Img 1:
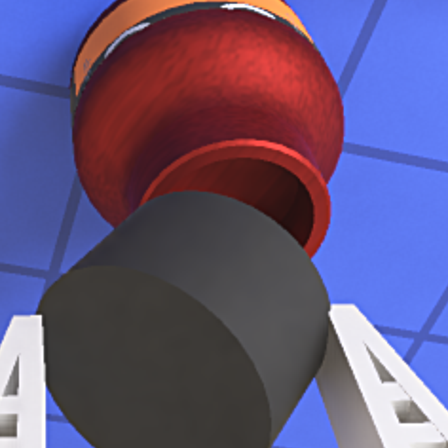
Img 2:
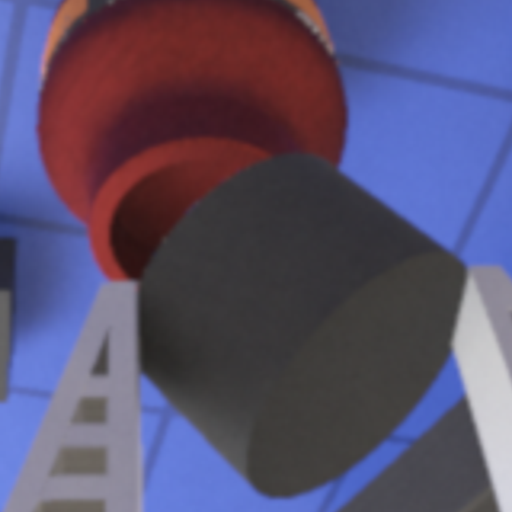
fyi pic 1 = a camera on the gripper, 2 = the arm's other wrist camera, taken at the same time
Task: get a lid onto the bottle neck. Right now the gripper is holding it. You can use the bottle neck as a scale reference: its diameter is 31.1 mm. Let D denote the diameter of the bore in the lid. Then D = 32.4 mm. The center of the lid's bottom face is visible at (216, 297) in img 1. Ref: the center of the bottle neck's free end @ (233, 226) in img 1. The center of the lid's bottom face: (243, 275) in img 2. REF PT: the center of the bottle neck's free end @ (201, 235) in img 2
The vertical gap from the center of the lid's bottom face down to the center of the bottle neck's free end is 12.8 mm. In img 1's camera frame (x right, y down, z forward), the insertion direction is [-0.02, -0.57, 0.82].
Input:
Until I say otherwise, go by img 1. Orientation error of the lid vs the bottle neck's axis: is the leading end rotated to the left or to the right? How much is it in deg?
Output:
right, 32°
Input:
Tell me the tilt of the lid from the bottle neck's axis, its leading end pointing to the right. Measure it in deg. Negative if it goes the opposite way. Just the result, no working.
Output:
32
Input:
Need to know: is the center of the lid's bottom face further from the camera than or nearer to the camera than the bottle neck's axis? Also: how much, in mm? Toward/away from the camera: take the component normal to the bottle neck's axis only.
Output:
further, 2.2 mm
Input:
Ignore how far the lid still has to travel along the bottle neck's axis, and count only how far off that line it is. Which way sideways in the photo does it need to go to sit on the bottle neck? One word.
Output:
right
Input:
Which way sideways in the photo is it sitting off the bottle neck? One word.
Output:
left
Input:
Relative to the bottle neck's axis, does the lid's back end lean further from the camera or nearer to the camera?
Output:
nearer
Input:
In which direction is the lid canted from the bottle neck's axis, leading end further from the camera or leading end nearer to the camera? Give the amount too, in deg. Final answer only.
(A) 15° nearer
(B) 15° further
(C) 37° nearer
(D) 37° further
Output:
B
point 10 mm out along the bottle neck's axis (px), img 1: (245, 265)
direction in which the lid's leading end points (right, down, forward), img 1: [0.55, -0.44, 0.71]
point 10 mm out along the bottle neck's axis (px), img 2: (205, 283)
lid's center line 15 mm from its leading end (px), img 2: (323, 345)
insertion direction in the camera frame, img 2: [-0.02, -0.57, 0.82]
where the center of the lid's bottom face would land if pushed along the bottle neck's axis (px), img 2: (235, 213)
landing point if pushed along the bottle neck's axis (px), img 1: (203, 245)
